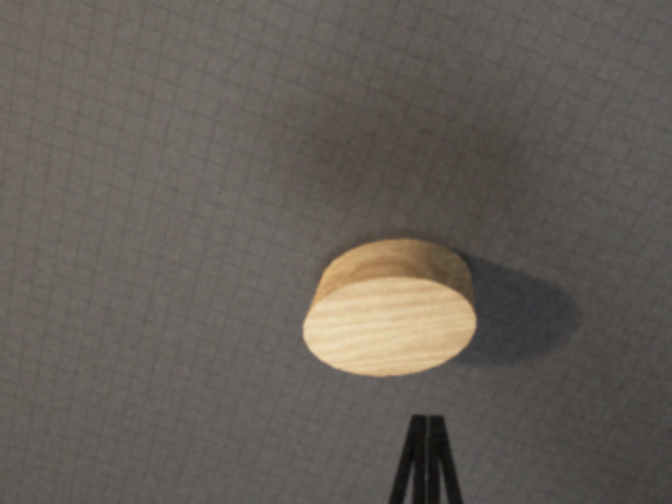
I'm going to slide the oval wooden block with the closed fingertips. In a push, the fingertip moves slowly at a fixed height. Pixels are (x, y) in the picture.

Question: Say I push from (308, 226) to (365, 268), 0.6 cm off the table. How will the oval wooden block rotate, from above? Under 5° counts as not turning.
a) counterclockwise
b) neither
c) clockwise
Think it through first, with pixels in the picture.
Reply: In the picture, it goes mostly right.
The center of mass is at (392, 305). Projected to the push's height, it's at (393, 292).
The push's line passes through the center of mass.
Pushing right, through the center of mass, slides it with almost no turn.
Answer: b
